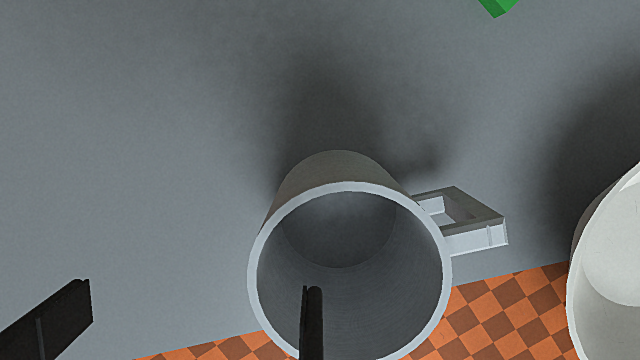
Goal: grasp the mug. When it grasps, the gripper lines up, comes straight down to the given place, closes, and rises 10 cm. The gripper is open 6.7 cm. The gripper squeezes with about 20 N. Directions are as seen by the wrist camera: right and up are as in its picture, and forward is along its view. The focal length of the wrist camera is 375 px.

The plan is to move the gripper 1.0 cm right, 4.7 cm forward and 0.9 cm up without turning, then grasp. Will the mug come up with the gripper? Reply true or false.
true

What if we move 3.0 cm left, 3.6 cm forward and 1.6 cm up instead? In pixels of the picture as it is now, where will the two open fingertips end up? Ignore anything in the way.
(72, 234) and (235, 239)
